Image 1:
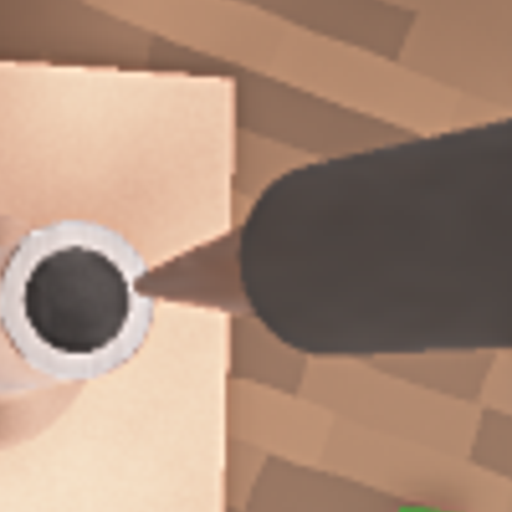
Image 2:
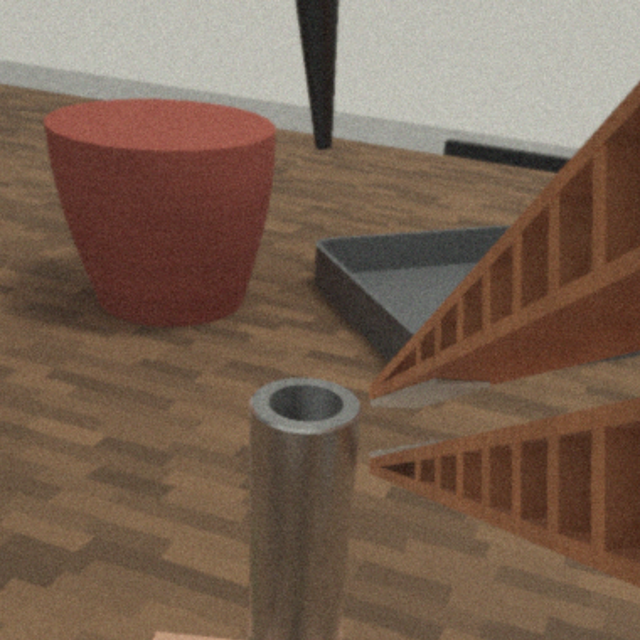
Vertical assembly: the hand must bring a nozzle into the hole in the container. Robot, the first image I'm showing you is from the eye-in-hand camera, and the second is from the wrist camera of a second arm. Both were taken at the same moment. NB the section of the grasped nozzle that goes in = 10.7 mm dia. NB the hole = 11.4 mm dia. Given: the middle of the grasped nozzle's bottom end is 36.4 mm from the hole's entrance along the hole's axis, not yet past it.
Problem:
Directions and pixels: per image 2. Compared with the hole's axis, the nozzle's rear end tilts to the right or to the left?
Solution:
Left

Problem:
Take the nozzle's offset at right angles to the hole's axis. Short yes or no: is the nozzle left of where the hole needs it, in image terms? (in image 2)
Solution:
No

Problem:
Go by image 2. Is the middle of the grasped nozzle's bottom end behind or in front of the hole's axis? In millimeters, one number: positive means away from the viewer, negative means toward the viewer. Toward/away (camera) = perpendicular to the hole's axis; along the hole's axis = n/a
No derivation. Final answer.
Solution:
1

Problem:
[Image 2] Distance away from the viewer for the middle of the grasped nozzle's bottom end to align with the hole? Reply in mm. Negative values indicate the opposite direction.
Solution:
-1
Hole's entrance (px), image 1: (77, 300)
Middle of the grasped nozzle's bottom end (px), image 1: (142, 285)
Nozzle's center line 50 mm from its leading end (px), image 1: (347, 257)
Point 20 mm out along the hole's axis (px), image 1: (115, 288)
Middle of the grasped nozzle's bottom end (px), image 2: (323, 147)
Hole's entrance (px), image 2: (305, 402)
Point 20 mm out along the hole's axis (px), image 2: (311, 274)
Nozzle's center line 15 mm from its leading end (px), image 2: (317, 11)
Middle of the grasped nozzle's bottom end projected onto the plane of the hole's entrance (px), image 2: (311, 400)
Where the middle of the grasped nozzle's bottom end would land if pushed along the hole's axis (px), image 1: (70, 307)
